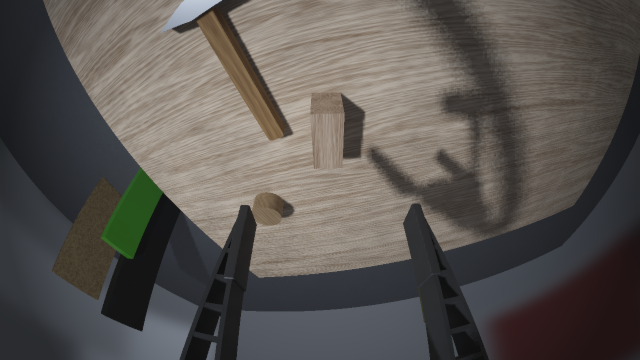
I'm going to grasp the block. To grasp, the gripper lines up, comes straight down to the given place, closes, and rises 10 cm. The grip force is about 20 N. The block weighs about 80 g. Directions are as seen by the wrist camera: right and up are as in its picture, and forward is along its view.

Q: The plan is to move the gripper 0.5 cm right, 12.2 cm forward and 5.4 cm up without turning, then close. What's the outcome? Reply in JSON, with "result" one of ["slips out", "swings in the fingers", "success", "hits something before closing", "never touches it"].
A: {"result": "never touches it"}
